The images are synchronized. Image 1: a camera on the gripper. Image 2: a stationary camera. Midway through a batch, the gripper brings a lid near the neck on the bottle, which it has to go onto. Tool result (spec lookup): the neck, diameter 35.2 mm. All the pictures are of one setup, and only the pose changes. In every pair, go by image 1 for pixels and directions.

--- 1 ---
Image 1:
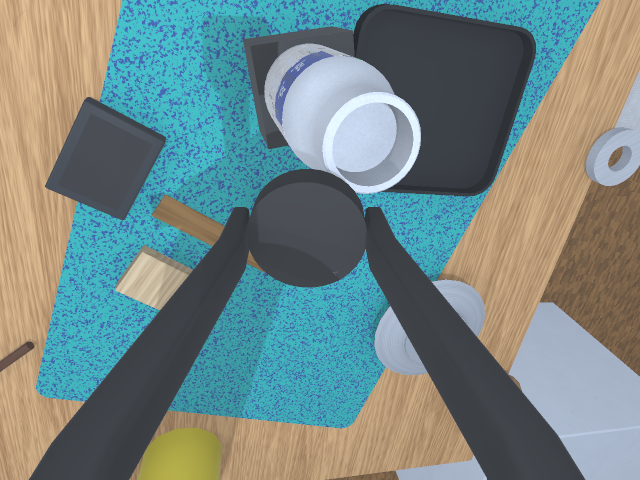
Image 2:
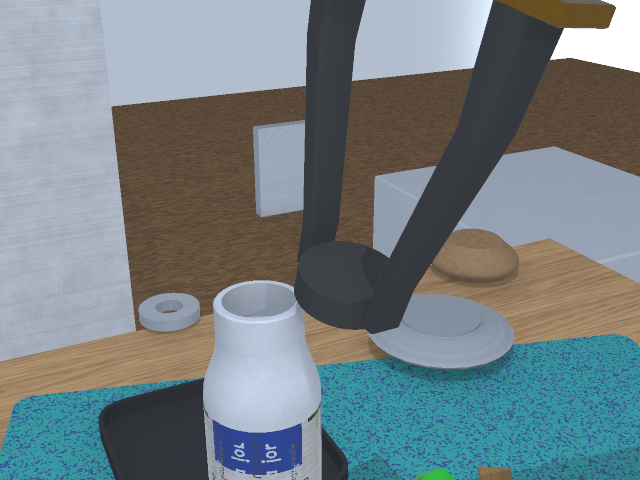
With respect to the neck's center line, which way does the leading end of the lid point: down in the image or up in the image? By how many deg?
up, 1.3°

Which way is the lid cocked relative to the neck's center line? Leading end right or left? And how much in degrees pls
right, 14.4°

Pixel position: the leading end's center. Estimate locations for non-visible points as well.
[308, 221]

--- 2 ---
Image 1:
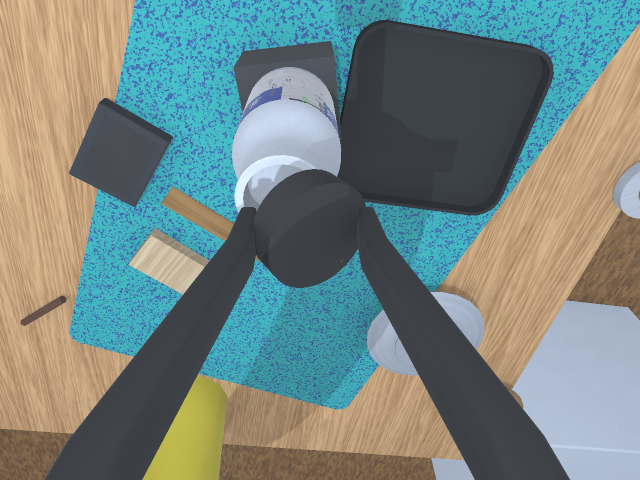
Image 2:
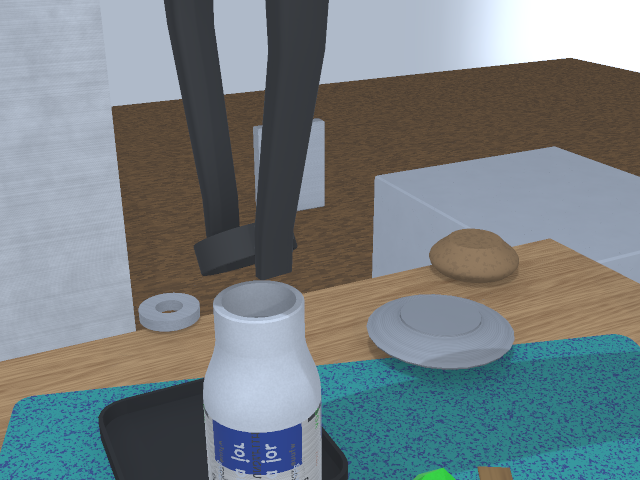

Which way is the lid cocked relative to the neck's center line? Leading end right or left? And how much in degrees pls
left, 32.5°

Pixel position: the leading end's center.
[301, 221]

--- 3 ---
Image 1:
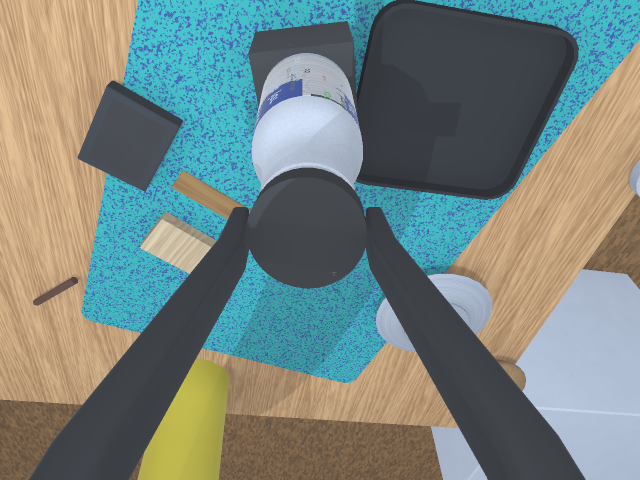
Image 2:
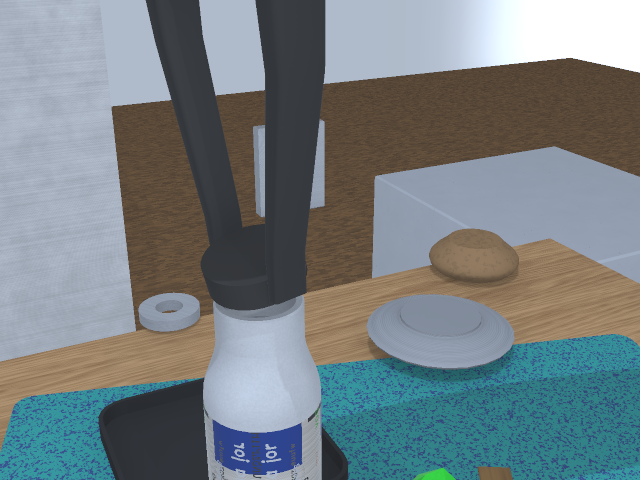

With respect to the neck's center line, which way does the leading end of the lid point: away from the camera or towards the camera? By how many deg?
away, 14.5°

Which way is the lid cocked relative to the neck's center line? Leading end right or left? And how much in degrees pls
right, 3.7°

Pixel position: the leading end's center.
[308, 222]

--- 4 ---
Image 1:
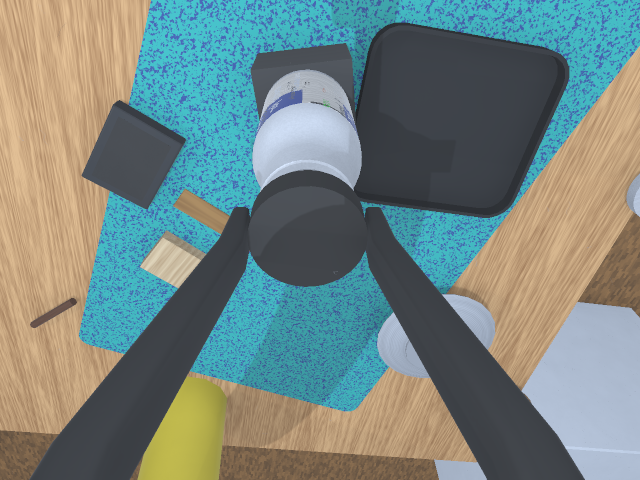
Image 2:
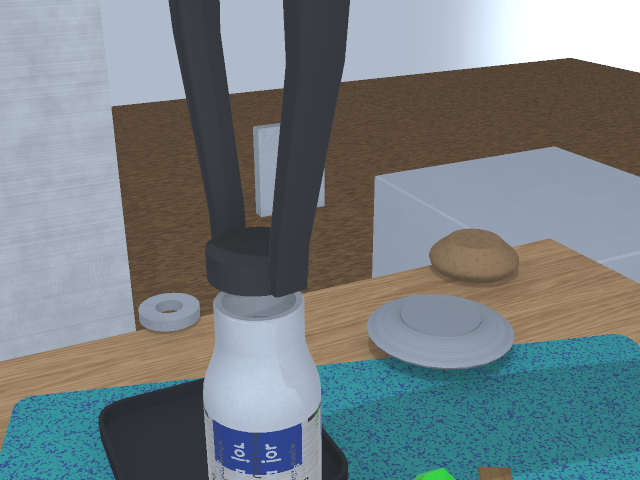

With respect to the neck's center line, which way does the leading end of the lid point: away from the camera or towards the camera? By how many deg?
away, 0.1°

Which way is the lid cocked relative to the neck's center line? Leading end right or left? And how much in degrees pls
left, 0.5°

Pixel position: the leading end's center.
[307, 221]

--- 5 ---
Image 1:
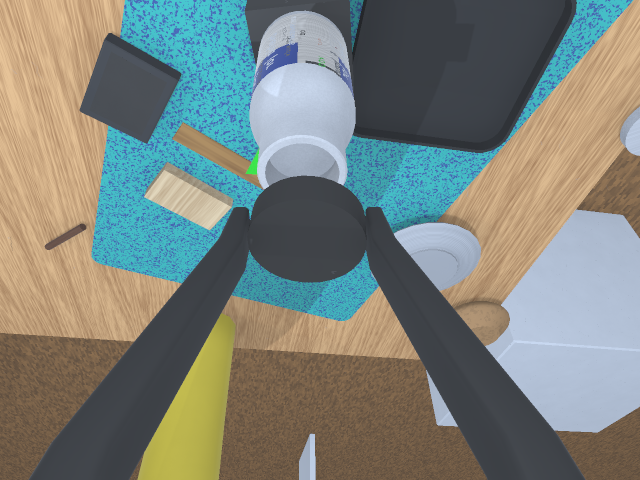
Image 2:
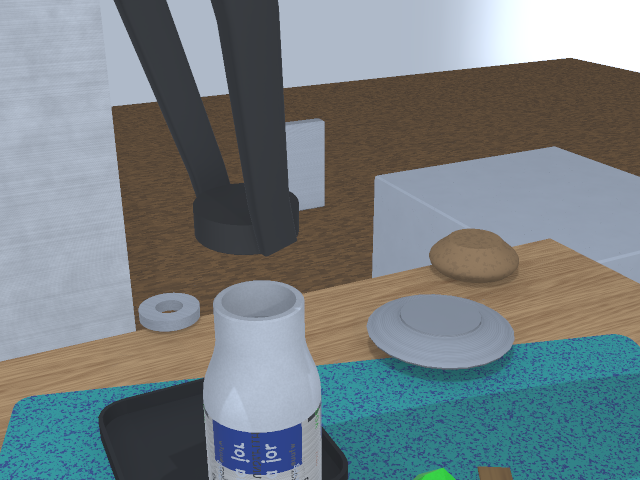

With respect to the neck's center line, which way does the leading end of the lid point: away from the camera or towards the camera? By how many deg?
away, 1.0°

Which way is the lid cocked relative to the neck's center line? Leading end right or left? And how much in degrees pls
right, 3.3°

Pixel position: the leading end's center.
[308, 220]

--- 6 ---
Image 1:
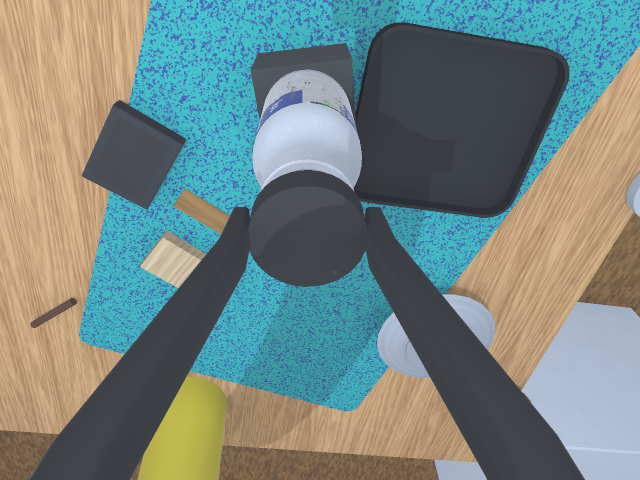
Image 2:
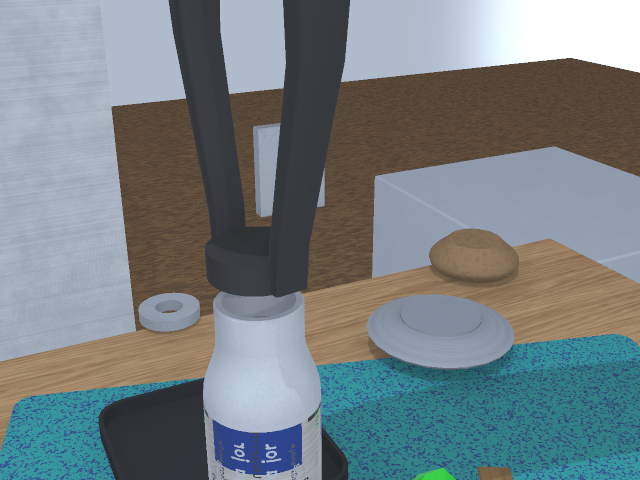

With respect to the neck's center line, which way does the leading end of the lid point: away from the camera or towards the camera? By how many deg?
0.0°

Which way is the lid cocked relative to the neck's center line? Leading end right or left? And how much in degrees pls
0.0°

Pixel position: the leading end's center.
[307, 221]
